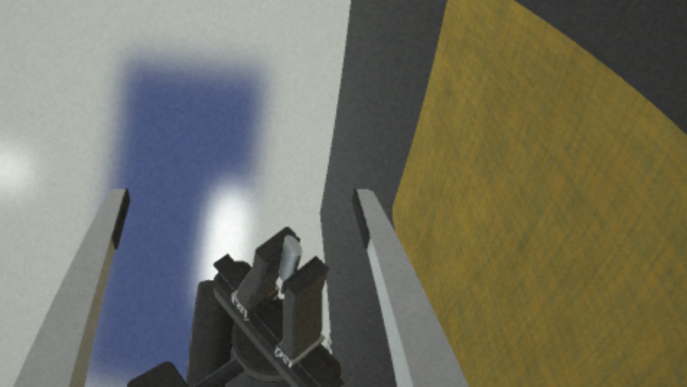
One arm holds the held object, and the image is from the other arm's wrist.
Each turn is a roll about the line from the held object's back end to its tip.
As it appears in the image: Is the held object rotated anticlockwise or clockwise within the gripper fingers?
Clockwise

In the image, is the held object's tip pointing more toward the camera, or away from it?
Toward

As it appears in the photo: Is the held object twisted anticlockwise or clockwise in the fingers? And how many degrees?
Clockwise, 7 degrees
